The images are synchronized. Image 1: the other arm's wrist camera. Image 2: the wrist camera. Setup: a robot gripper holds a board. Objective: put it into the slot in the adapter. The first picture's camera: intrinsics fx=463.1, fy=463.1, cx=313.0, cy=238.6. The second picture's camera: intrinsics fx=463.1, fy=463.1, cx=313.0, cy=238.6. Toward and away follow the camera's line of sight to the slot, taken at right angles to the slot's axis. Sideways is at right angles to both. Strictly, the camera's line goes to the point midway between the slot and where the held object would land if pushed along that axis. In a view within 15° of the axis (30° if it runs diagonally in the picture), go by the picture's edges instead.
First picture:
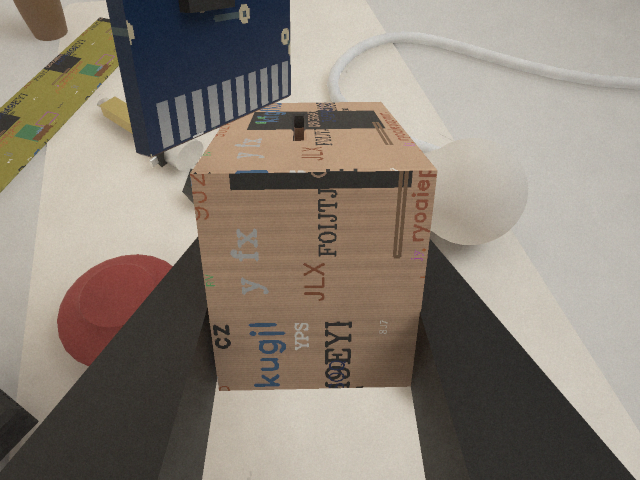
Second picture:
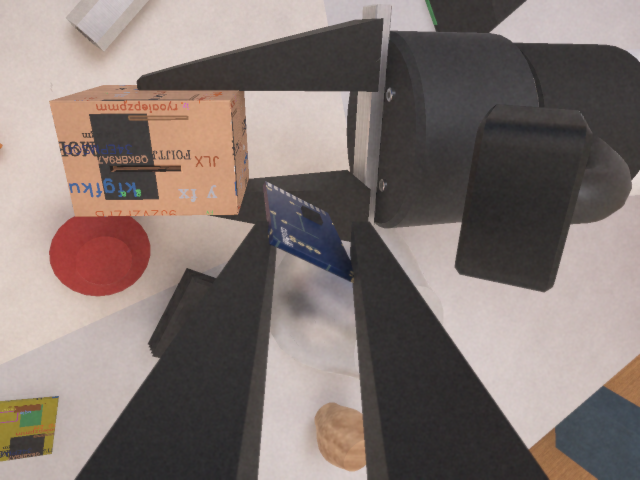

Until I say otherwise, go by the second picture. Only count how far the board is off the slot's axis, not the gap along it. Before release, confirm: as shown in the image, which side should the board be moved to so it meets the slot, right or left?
Left
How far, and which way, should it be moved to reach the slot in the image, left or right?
43.8 mm left
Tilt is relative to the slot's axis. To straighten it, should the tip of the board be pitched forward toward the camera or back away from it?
The tip should be pitched forward toward the camera.
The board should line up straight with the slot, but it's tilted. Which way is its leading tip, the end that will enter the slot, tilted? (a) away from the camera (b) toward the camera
a
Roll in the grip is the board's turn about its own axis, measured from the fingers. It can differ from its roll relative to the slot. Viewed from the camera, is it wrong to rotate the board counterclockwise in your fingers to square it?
No
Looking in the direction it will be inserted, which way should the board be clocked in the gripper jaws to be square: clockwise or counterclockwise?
Counterclockwise
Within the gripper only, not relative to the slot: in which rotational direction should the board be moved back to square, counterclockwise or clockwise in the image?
Counterclockwise
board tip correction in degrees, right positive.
4
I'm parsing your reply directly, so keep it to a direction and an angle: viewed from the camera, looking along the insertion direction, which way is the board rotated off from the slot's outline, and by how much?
clockwise 30°
